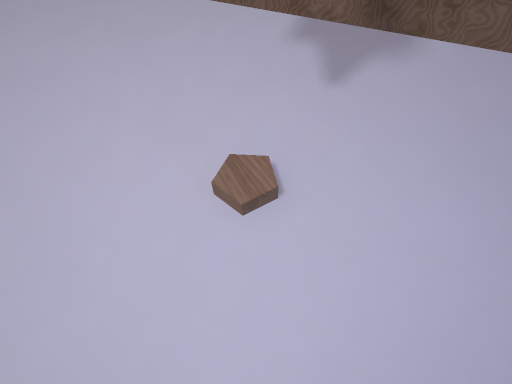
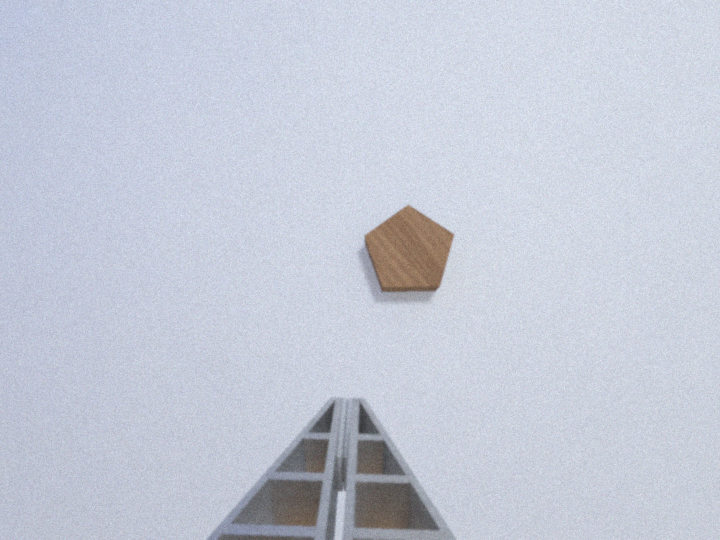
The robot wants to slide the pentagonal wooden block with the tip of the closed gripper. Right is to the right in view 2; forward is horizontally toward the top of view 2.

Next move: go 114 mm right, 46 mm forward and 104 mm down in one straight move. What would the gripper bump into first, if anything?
Nothing
